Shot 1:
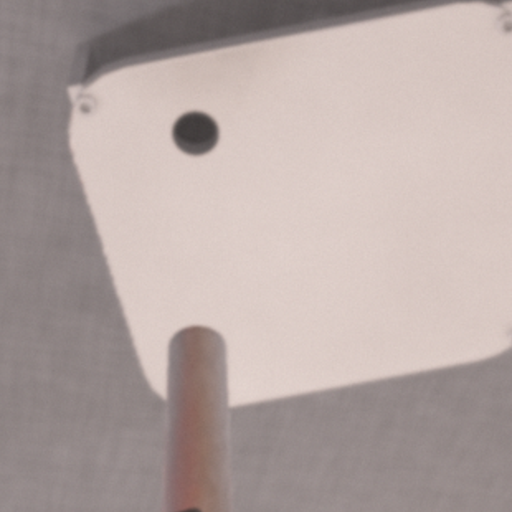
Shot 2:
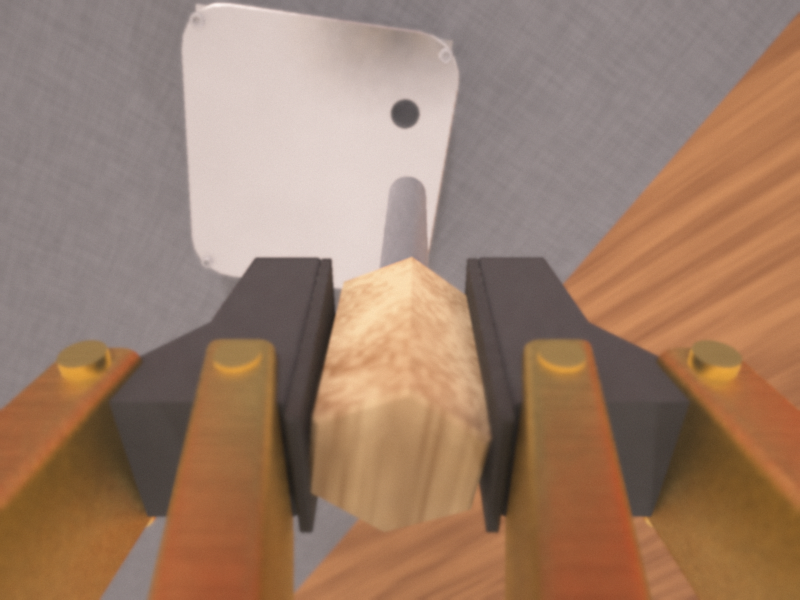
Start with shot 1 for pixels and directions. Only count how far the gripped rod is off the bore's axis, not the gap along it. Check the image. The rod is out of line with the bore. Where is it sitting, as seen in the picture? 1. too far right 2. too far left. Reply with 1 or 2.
2
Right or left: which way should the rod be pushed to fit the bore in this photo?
It should be pushed to the right.
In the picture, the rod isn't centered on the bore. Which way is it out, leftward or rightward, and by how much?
Leftward, 1.1 mm
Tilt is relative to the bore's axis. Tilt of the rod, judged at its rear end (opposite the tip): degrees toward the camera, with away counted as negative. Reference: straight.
-2.0°
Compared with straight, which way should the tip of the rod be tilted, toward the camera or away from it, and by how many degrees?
Away from the camera, 2.0°
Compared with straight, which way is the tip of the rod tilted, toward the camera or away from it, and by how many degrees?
Toward the camera, 2.0°
